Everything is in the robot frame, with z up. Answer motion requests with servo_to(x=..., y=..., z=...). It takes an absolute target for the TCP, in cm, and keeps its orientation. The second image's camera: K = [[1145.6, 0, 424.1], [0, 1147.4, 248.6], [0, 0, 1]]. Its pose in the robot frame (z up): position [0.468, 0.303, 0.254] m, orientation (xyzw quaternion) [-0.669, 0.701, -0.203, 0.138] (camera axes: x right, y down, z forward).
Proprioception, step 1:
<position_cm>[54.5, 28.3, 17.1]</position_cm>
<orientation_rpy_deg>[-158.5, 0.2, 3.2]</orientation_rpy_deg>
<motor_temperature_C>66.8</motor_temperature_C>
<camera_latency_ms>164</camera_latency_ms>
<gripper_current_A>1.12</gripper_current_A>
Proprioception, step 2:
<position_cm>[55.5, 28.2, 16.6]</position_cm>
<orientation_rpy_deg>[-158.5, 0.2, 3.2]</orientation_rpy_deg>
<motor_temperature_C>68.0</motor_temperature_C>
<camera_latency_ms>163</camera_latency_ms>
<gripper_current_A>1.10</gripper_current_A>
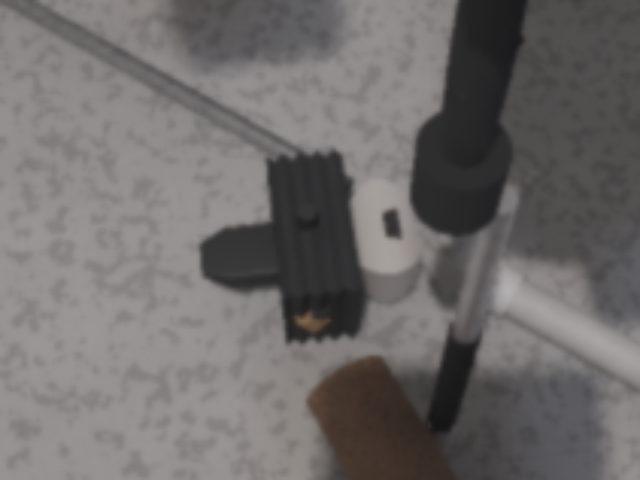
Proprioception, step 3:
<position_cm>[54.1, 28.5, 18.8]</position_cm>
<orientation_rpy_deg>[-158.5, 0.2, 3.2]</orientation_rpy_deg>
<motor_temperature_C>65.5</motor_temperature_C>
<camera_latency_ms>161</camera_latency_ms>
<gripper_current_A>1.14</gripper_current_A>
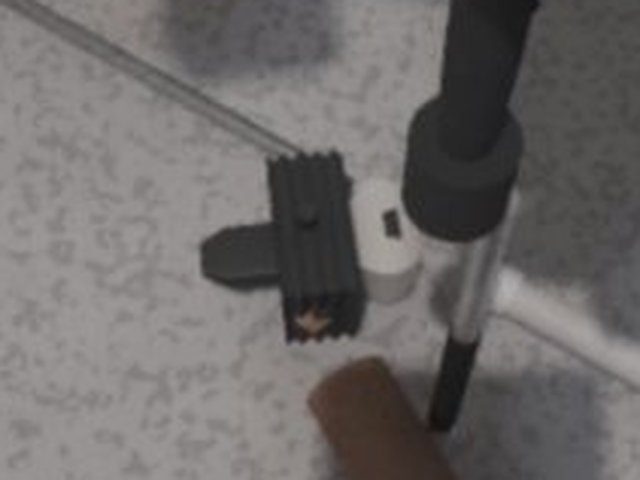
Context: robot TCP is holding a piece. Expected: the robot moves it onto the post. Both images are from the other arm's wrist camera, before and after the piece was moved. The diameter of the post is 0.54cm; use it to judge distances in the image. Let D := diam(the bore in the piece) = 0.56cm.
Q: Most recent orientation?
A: [-158.5, 0.2, 3.2]
